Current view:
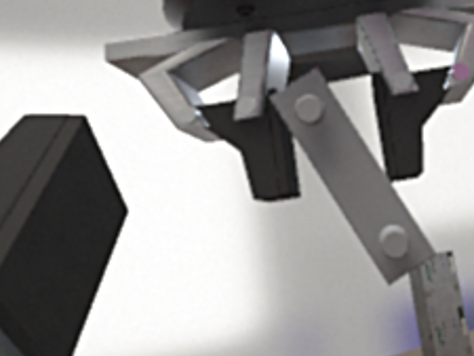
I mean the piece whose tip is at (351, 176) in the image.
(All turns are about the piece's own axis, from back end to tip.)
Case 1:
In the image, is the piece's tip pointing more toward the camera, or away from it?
Toward

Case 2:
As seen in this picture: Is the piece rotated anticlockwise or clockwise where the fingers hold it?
Anticlockwise

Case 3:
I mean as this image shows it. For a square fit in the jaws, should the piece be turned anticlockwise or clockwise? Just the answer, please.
Clockwise
